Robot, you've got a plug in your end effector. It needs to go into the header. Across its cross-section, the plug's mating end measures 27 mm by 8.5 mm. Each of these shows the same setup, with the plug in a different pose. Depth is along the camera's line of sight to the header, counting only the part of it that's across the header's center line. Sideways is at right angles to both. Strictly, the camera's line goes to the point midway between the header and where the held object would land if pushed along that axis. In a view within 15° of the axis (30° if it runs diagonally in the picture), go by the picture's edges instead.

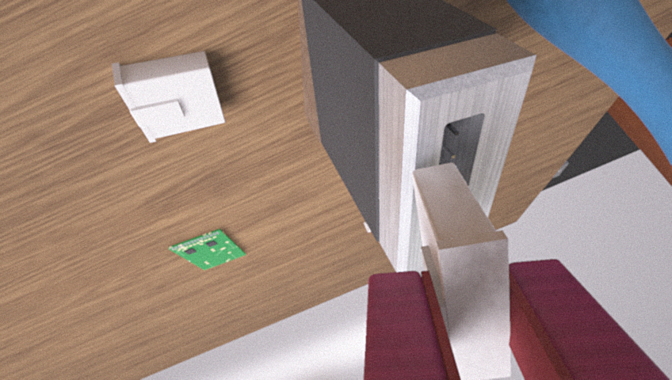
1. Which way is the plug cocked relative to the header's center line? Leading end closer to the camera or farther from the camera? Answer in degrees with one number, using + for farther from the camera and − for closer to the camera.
25
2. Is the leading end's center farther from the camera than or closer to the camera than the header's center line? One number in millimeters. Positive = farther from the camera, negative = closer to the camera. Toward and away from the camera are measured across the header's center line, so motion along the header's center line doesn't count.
2.3
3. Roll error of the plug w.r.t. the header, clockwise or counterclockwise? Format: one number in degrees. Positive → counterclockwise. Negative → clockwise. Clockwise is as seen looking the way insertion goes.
5
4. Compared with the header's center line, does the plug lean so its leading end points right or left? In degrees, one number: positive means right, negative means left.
7
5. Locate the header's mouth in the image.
[455, 171]
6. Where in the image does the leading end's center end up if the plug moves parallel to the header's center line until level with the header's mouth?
[425, 202]

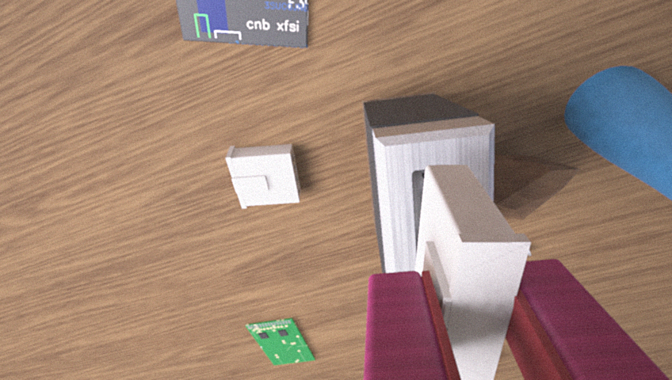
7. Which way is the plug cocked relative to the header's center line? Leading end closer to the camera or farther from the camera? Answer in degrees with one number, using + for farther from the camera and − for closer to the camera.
-8
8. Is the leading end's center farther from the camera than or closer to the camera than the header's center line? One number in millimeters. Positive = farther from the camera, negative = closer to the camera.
-4.4
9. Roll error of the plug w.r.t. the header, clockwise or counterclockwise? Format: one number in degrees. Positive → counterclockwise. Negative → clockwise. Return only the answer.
-6
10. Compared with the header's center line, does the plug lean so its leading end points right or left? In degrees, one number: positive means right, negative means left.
4
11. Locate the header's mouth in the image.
[433, 222]
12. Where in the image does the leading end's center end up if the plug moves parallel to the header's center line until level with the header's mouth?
[431, 205]

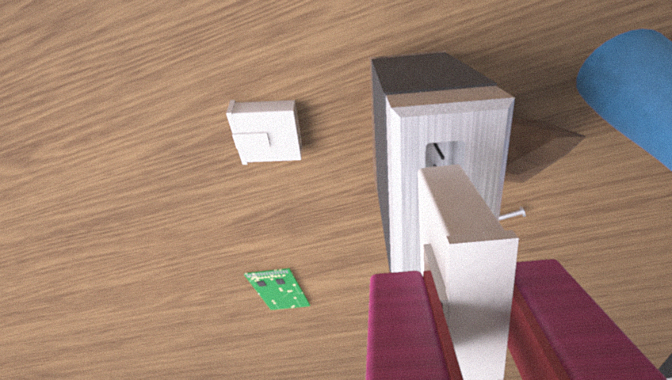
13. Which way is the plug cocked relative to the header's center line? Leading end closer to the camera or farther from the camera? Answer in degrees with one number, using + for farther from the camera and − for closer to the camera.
1
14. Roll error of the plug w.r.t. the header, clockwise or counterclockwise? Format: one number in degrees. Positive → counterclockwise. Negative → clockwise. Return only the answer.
2
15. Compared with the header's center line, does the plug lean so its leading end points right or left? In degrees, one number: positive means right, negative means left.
0
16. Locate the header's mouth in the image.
[443, 194]
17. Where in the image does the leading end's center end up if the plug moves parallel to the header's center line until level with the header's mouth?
[428, 196]

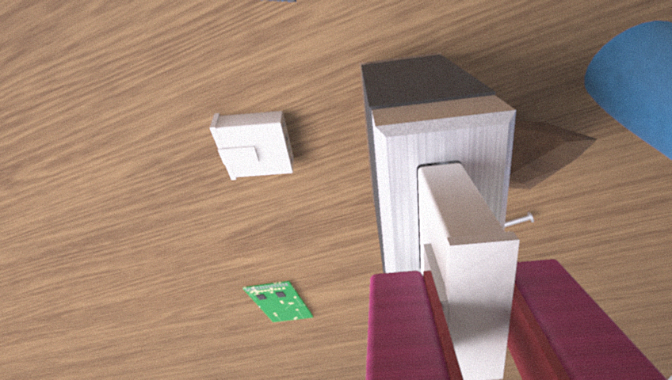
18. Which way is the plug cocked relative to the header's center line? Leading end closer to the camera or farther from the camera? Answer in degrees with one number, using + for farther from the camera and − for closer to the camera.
0
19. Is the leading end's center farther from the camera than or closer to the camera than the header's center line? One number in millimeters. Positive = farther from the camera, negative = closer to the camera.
0.0
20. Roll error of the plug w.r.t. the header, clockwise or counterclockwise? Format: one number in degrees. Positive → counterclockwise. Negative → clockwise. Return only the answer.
0
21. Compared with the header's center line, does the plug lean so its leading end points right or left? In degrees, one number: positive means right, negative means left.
0
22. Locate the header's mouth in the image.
[439, 219]
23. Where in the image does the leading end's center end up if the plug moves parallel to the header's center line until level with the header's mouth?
[439, 219]

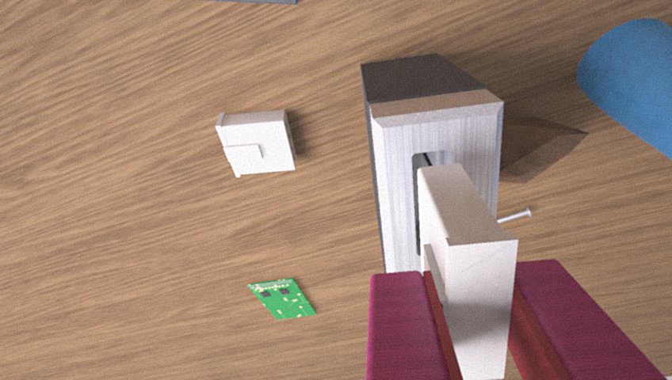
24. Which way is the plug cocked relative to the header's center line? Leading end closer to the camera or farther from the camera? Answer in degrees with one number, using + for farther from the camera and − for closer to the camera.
0
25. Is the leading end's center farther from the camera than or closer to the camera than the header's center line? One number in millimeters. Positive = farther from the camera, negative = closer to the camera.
0.0
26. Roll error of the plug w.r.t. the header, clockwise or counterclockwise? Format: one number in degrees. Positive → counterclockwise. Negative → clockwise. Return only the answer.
0
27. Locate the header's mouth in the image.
[434, 206]
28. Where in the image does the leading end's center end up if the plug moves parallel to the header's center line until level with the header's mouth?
[433, 206]

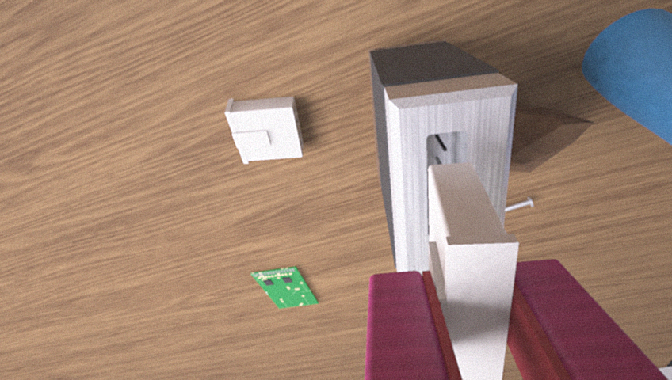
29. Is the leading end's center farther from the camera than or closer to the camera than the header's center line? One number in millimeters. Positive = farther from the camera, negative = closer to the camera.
1.3
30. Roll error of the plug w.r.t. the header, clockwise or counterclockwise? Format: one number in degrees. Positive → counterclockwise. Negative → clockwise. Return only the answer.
0
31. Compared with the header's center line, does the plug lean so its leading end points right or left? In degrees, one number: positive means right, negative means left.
5
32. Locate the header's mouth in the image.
[446, 187]
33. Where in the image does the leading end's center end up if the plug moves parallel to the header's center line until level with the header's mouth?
[438, 196]

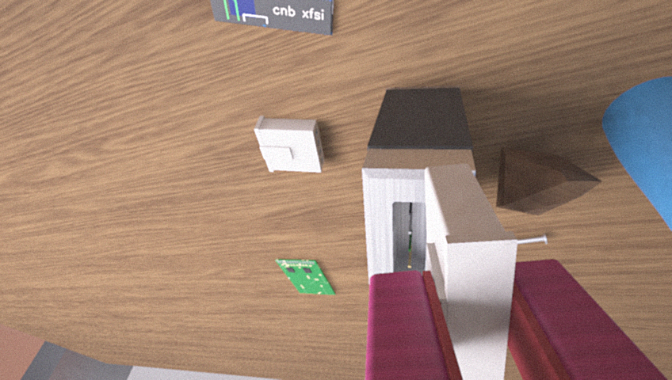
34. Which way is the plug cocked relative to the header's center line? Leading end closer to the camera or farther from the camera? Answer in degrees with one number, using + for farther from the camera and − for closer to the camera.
3
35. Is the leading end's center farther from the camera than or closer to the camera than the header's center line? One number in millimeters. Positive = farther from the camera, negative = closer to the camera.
-16.3
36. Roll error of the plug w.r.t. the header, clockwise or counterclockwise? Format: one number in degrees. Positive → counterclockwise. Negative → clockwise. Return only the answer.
3
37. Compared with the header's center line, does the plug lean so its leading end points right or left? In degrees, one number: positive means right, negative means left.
-7
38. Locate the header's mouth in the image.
[409, 245]
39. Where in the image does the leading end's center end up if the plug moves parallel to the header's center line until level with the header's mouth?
[445, 193]

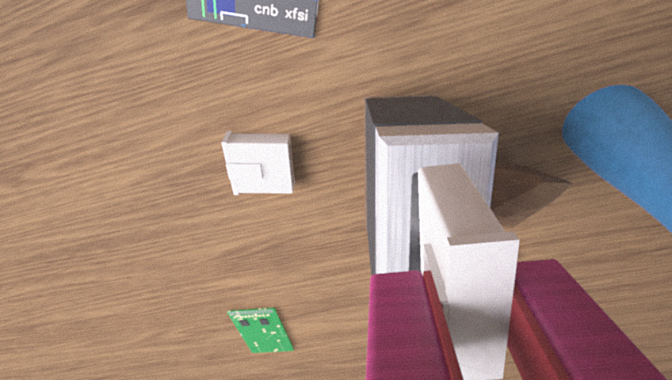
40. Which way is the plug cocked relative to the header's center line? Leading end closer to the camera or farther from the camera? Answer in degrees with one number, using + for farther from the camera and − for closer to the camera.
-7
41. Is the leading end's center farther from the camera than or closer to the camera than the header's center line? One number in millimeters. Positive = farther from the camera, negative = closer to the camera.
-4.8
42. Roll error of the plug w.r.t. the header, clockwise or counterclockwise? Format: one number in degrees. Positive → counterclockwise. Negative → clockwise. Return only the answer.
5
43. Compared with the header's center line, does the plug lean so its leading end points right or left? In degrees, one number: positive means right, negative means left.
3
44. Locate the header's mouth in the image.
[428, 226]
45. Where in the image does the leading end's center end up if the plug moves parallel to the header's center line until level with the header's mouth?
[431, 205]
